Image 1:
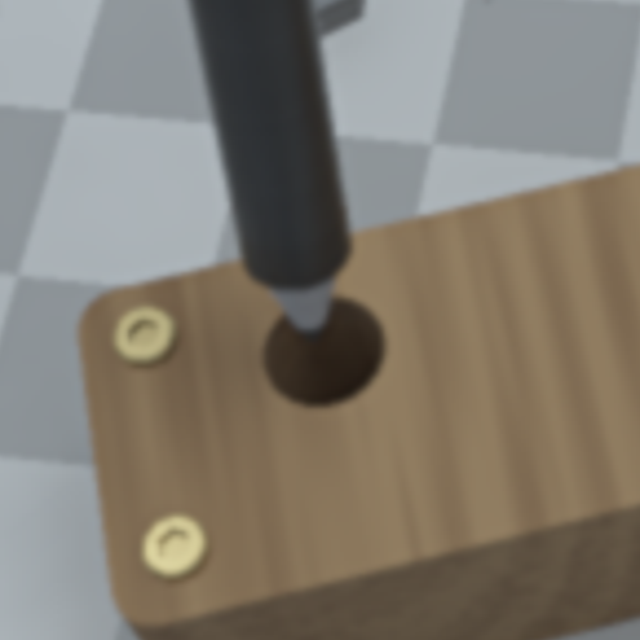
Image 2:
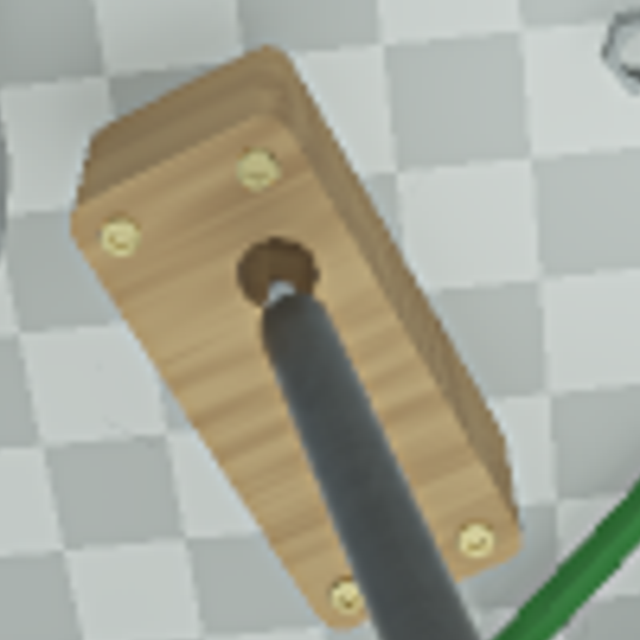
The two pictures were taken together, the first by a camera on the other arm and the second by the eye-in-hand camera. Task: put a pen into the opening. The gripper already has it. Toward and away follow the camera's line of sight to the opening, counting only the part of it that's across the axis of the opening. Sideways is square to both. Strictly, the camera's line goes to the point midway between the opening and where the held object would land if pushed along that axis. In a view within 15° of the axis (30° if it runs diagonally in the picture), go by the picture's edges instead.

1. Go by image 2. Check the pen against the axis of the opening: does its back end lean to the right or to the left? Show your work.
Leading end at (275, 281)
50 mm back along its center line: (370, 503)
If it were straight, that would be at (270, 507)
The difference has a component of 100.5 px to the right
At about 10.19 px/mm, that's 100.5 / 10.19 = 9.9 mm
Its back end leans asin(9.9 / 50) = 11° that way, so its leading end points to the left
Answer: Right

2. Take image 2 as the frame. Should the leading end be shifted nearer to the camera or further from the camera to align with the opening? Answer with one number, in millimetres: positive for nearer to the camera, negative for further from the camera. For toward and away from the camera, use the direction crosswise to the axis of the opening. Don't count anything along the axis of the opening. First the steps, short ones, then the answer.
Image 2: leading end at (275, 281), opening at (277, 275)
Image 1: leading end at (312, 337), opening at (324, 350)
Let g be the gap along the axis, d the offset away from image 2's camera, and s the offset to the right in image 2
s ≈ -0.2 mm
In image 2 it looks 0.8 mm out along the axis: 0.44 g + 0.9 d = 0.8
In image 1 it looks 1.3 mm out along the axis: 0.46 g - 0.57 d + 0.68 s = 1.3
Solving: g = 2.6 mm, d = -0.4 mm
Answer: -0.4
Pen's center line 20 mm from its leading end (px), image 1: (283, 177)
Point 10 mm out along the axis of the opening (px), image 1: (301, 295)
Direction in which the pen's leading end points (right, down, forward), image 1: [-0.02, 0.68, 0.73]
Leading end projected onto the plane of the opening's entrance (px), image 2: (276, 272)
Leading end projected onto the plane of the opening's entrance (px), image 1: (318, 352)

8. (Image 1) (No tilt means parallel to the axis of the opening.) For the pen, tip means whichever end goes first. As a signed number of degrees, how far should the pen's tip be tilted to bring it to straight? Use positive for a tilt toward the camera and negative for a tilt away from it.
-9°

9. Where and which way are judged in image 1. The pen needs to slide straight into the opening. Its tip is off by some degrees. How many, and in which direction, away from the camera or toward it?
9 degrees, toward the camera.
